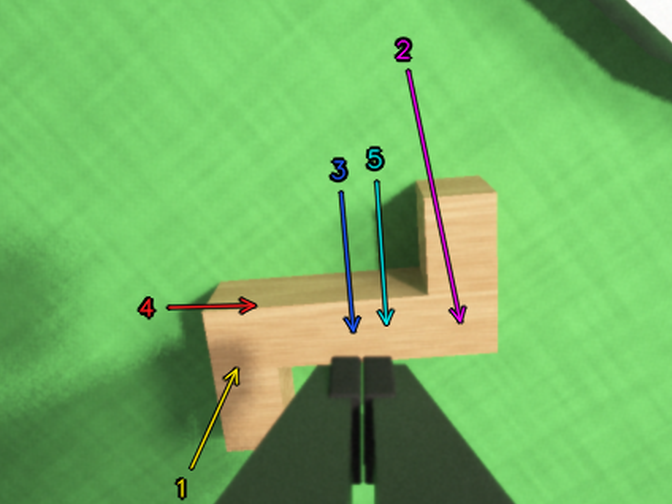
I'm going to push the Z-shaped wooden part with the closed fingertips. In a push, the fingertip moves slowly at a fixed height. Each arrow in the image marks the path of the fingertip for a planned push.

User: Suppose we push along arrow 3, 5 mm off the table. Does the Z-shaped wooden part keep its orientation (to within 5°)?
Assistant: Yes

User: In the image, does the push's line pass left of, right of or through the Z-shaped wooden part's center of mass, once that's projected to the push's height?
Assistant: Through it

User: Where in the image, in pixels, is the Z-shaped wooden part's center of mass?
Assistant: (351, 315)

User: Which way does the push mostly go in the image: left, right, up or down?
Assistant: down
